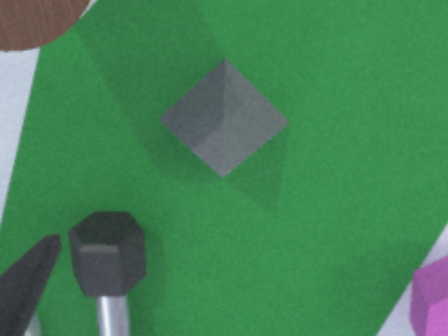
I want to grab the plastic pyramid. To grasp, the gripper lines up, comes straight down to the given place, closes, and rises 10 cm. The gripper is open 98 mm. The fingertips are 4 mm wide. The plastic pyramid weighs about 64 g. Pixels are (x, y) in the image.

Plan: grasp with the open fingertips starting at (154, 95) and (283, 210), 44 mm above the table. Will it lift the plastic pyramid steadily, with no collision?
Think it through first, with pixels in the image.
Way in: clear.
The fingers overlap it by 18 mm from their tips.
Width at the pads: 18 mm
Once gripped, the pads press on it about 25° from head-on.
Weight: about 64 g
Center of mass: (223, 133), 0 mm horizontally from the middle of where it's gripped
The pads can hold that.
Answer: Yes.
